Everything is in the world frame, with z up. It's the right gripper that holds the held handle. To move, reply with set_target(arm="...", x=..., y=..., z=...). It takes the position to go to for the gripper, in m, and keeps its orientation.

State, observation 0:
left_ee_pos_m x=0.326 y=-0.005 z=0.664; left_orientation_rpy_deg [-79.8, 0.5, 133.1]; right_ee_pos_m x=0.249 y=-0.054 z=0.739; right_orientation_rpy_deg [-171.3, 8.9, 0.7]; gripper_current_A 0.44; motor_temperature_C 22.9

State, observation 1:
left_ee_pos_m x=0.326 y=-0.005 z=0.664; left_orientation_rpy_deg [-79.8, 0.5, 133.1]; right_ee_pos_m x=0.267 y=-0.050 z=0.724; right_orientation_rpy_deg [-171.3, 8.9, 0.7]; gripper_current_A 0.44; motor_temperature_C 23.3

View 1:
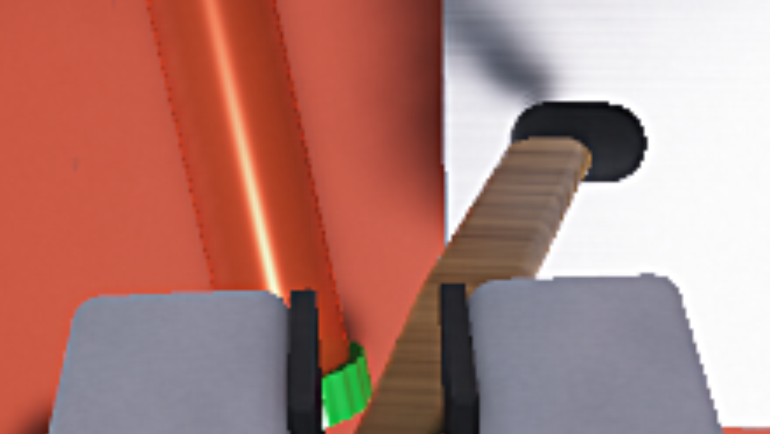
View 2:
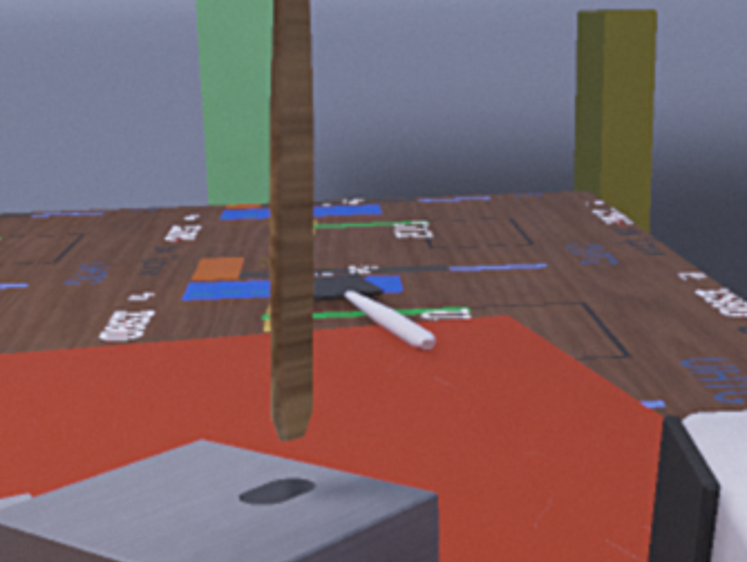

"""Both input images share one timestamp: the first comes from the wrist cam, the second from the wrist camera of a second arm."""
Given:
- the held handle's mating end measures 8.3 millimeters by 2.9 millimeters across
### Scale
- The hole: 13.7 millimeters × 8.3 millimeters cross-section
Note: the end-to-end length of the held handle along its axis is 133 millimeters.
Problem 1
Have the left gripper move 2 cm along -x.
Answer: set_target(arm="left", x=0.306, y=-0.005, z=0.664)
